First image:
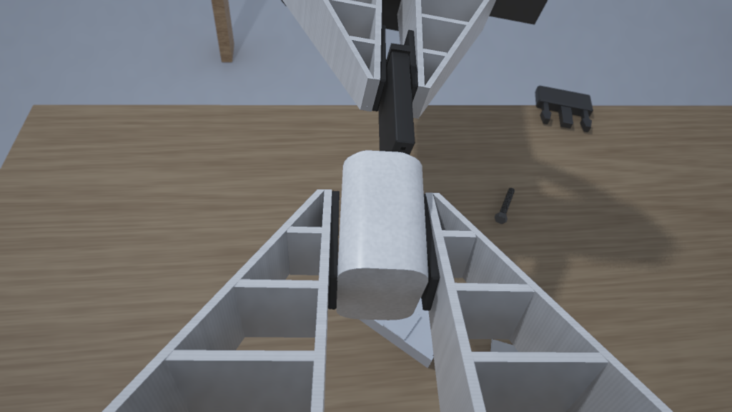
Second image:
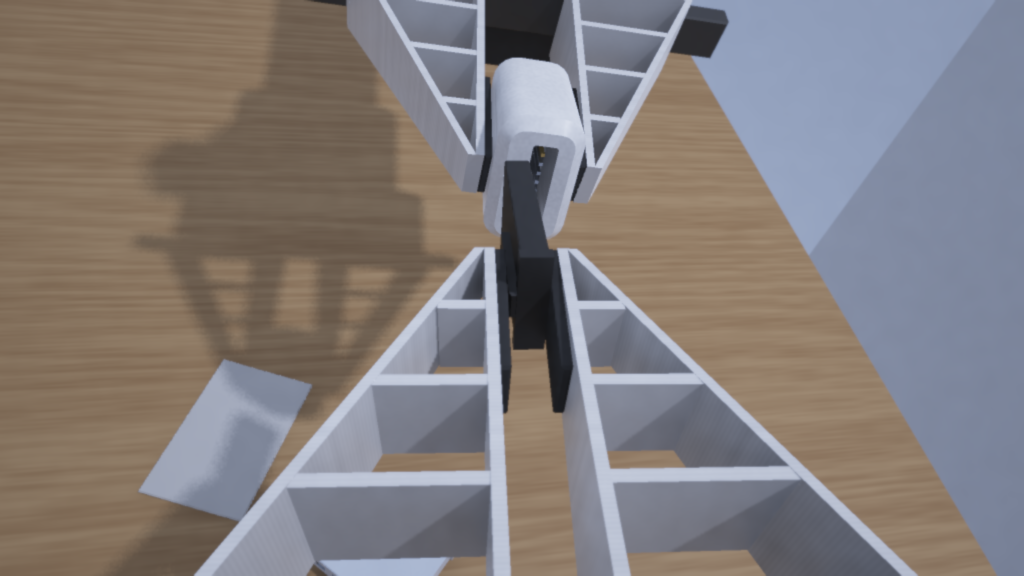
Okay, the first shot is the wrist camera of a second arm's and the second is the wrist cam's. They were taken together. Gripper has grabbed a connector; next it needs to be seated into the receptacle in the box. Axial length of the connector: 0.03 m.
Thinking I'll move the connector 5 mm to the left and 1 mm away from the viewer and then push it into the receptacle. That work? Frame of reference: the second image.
Not yet. That move goes the wrong way. Swing the connector's back end 2° to the left, pivoting on its leading end. Turn it 7° clockwise, as seen from its back end. Move the connector 5 mm to the right and 1 mm away from the viewer. Then push it straight in.
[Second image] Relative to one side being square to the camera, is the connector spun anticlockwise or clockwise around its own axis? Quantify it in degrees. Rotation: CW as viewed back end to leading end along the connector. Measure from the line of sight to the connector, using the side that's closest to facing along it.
11° clockwise
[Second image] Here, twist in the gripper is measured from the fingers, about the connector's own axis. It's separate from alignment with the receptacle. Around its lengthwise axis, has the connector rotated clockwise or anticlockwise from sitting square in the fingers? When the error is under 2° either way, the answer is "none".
none
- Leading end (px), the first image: [396, 163]
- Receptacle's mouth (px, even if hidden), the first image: [376, 181]
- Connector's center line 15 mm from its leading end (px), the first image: [394, 114]
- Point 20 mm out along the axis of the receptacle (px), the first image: [376, 116]
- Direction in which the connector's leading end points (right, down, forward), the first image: [0.01, 0.87, -0.49]
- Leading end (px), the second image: [514, 200]
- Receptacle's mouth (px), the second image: [537, 186]
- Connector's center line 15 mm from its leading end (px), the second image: [522, 248]
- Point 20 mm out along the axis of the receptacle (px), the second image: [547, 251]
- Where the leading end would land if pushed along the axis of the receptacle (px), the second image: [512, 183]
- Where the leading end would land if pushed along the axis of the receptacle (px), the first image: [397, 183]
